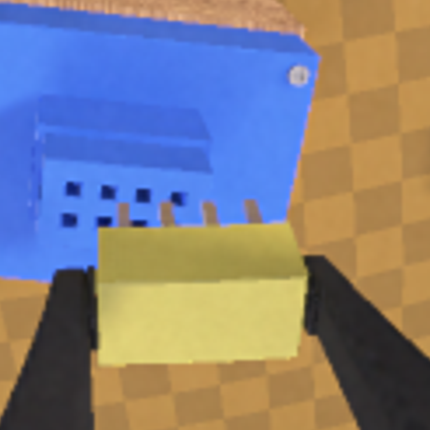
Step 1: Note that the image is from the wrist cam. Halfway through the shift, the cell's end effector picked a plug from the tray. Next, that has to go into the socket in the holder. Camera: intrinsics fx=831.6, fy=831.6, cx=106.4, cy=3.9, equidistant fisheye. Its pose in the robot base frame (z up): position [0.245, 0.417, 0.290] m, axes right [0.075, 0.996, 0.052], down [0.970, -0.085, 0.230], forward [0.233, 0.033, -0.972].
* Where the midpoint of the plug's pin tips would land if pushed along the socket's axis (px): (167, 162)

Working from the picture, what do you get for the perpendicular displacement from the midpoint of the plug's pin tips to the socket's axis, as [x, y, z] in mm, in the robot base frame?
[11.2, -10.7, 0.0]
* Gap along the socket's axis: 30 mm
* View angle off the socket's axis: 28°

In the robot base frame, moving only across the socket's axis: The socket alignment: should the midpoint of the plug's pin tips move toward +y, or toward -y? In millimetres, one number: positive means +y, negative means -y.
-11

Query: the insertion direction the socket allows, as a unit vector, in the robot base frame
[0.00, 0.00, -1.00]
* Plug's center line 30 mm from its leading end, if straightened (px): (211, 312)

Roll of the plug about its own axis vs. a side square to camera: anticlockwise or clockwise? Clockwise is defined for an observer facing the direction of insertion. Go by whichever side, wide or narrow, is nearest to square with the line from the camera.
Clockwise
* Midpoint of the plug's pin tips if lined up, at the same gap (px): (133, 279)

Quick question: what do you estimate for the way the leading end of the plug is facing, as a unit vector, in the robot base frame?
[-0.05, 0.06, -1.00]

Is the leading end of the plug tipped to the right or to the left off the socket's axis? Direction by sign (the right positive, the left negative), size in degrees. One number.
4

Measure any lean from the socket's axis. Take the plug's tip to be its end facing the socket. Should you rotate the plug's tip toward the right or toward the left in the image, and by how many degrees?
Toward the left, 4°
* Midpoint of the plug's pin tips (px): (186, 224)

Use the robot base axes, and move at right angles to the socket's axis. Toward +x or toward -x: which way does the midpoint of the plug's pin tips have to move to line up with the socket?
+x
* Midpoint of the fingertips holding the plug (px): (191, 276)
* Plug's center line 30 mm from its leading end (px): (201, 320)

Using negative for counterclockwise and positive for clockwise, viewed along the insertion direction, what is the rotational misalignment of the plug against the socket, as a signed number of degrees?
-8°

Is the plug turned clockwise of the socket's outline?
No.
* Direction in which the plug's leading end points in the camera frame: [0.00, -0.28, 0.96]
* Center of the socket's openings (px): (123, 210)

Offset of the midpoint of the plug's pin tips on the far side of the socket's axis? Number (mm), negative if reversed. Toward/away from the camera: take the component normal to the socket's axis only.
-10

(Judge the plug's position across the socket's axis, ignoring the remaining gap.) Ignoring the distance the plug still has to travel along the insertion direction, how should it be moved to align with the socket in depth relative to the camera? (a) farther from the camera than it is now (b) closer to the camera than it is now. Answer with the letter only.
a
